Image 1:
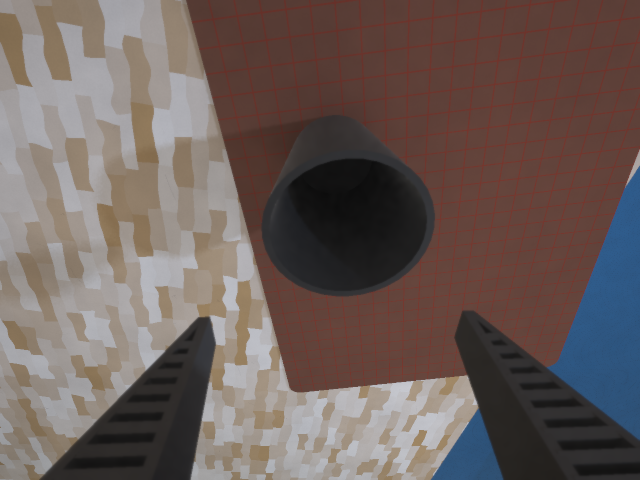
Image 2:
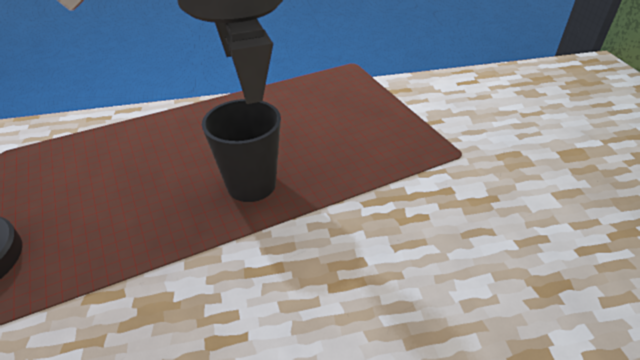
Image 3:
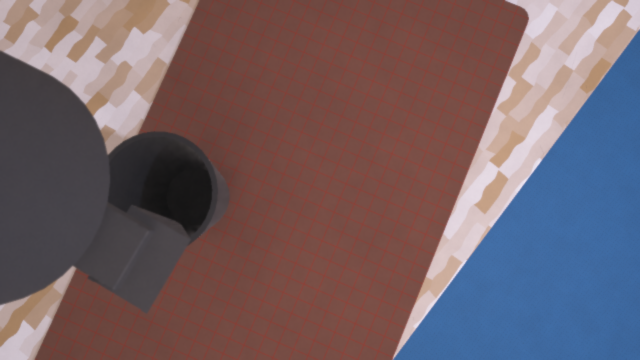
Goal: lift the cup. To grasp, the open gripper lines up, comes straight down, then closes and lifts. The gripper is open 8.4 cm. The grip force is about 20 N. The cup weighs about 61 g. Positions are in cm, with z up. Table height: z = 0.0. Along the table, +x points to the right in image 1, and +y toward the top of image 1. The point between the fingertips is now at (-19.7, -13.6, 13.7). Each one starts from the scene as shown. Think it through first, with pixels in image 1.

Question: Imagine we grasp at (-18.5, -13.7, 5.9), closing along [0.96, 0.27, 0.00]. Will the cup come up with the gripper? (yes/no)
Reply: Open fingertips: (271, 233) and (430, 193)
Their height above the table: 5.9 cm
Way in: clear.
The fingers overlap it by 2.7 cm from their tips.
Width at the pads: 7.6 cm
Once gripped, the pads press on it head-on.
Weight: about 61 g
Center of mass: (339, 186), 0.7 cm horizontally from the middle of where it's gripped
The pads can hold that.
Answer: yes

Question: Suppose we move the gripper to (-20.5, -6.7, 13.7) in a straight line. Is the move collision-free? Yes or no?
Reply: Path of the gripper's tip: (337, 327) to (310, 129)
Height above the table: 13.7 cm to 13.7 cm
Nothing is in the way.
Answer: Yes

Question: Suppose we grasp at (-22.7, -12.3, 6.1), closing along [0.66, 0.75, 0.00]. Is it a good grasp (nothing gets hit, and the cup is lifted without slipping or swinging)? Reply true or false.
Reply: Open fingertips: (216, 248) and (320, 129)
Their height above the table: 6.1 cm
Way in: a finger hits the cup at (340, 151).
Answer: false
